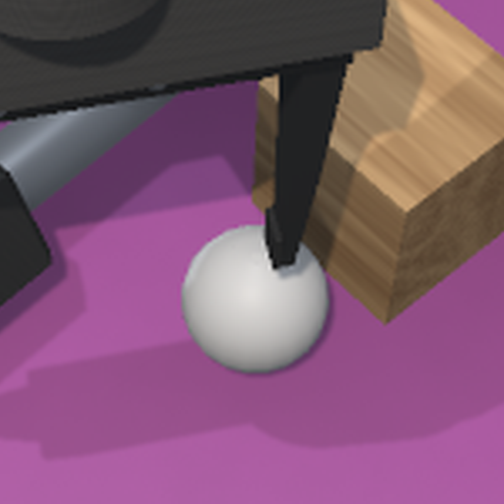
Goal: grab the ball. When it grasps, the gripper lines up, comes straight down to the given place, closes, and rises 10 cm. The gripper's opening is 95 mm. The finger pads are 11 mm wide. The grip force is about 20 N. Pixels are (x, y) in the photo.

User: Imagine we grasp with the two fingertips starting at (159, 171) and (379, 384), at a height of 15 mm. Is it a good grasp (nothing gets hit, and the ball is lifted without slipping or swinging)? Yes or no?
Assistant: Yes
